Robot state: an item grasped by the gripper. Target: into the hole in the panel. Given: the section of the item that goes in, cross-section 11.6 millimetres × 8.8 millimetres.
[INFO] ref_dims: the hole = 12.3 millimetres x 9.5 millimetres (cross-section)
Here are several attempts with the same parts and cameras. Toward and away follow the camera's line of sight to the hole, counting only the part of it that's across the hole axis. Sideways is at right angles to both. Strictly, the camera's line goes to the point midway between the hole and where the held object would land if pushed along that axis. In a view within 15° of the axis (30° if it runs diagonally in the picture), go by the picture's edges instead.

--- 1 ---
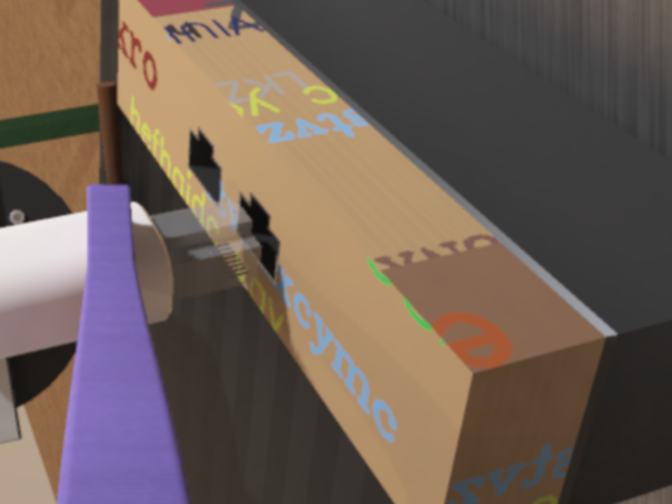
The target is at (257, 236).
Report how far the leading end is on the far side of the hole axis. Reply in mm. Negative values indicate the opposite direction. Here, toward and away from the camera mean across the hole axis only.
0.0
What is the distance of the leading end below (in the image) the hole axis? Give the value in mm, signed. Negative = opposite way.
0.0

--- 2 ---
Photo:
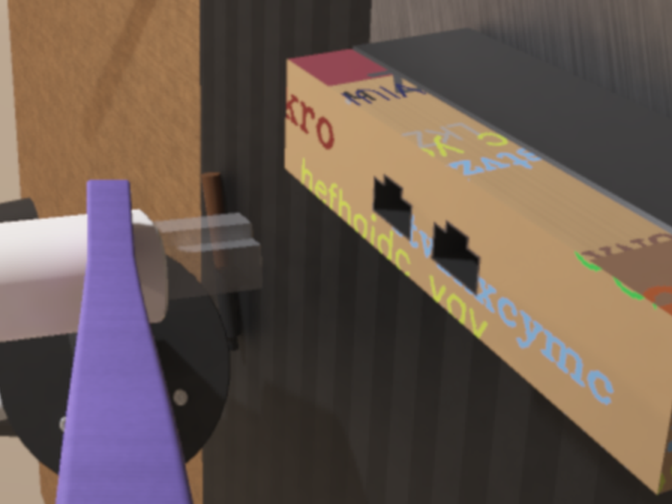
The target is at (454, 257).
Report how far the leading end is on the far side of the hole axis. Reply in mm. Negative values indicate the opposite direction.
-24.2
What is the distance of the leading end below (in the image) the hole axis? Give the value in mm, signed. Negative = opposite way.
-8.0

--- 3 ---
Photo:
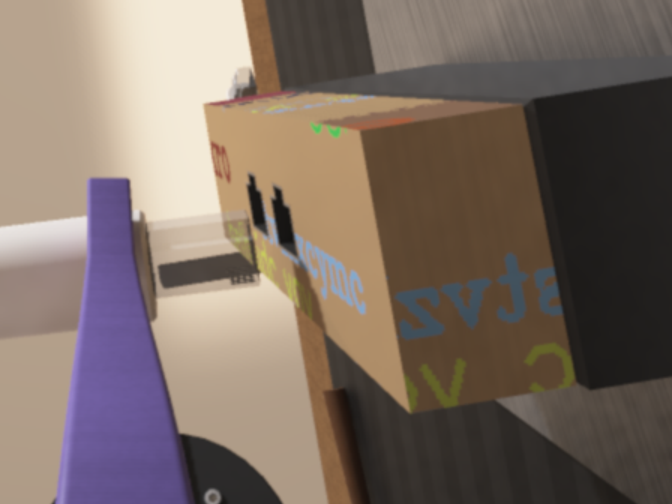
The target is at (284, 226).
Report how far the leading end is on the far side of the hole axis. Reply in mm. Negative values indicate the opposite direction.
-3.6
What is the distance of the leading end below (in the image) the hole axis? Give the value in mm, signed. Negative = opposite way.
2.7

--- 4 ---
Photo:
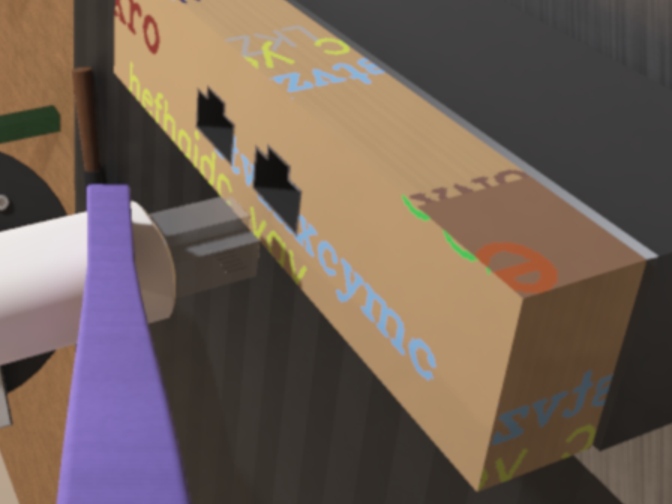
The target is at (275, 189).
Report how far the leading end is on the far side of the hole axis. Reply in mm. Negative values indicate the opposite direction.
5.2
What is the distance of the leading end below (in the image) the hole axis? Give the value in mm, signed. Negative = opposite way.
5.3

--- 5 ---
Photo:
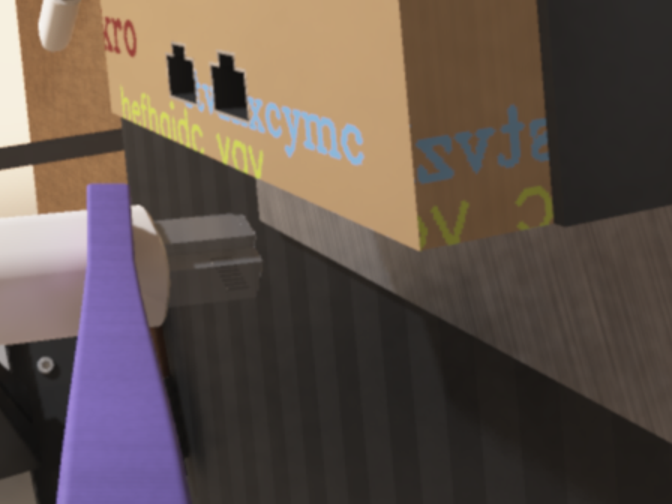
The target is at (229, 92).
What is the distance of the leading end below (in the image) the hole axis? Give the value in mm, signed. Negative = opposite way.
24.3

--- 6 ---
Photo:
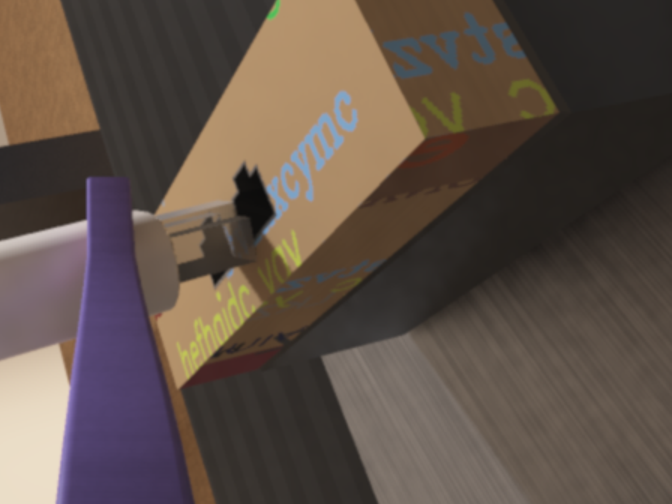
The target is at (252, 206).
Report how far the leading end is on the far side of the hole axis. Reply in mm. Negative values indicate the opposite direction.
7.5
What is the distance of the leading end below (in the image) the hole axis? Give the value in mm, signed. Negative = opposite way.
3.6

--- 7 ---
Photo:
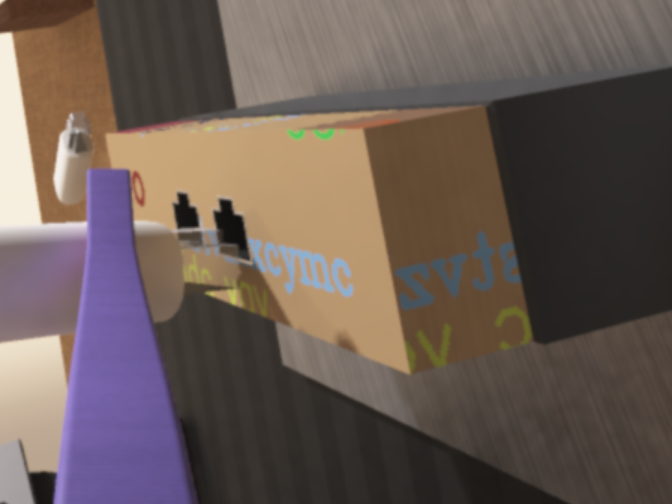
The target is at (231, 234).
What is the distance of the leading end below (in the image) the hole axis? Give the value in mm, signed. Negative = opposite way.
3.8

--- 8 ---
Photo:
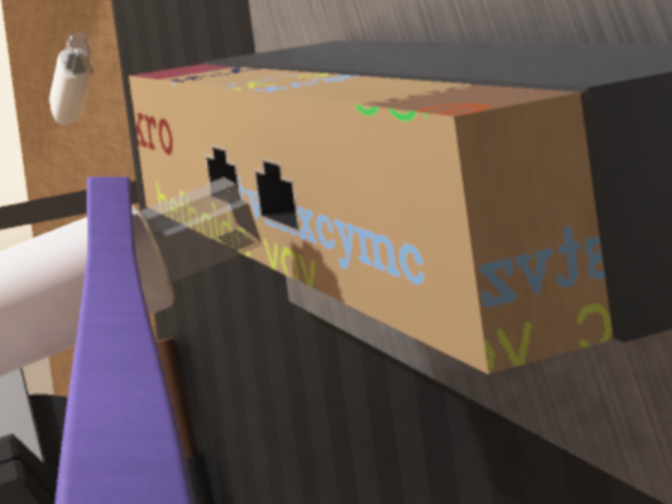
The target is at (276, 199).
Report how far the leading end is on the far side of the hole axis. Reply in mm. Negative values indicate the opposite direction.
-4.0
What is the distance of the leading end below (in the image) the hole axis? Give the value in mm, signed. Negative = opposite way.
1.1
